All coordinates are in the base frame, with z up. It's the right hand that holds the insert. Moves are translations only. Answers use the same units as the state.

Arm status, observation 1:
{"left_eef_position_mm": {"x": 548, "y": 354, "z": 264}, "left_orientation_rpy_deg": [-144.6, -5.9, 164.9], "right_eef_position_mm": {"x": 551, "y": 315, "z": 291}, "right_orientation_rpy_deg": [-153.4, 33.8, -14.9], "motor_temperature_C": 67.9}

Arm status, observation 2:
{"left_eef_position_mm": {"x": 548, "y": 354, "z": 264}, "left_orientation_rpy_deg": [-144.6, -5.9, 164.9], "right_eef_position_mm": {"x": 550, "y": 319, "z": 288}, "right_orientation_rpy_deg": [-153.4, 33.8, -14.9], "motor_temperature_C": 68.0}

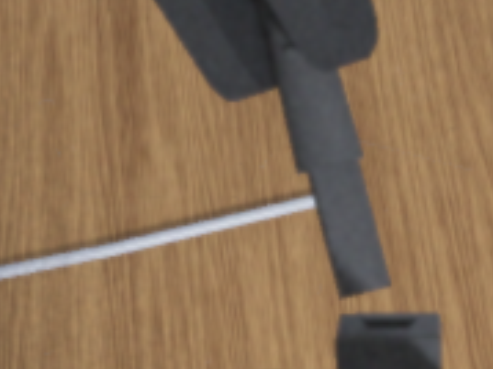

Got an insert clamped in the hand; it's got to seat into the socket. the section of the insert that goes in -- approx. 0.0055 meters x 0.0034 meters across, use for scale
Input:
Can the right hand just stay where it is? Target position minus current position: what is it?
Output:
{"x": 0, "y": 0, "z": 0}
